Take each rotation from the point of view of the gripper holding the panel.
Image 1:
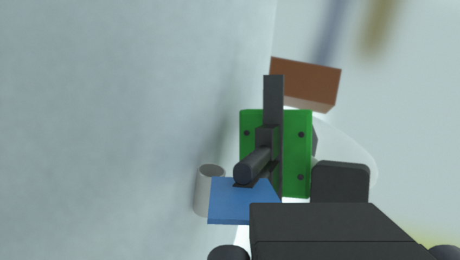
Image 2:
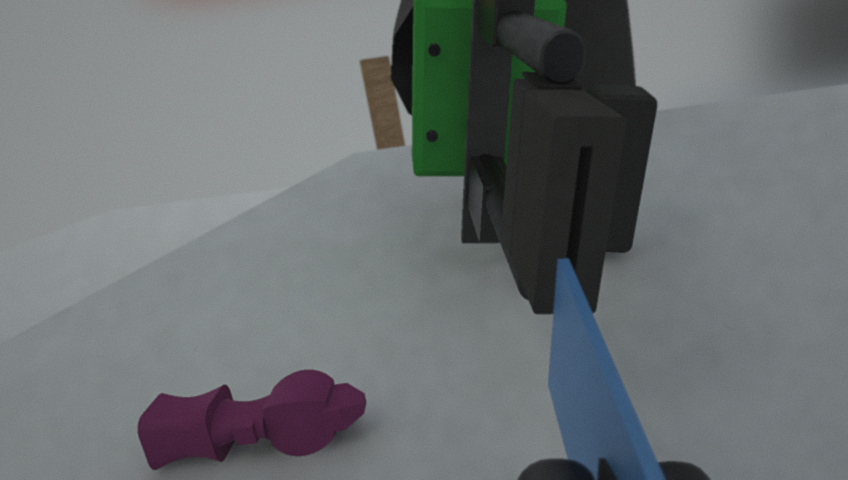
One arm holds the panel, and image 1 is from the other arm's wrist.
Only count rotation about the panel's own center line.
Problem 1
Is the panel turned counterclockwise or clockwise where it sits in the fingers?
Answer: counterclockwise
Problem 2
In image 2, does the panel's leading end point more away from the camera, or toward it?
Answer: away
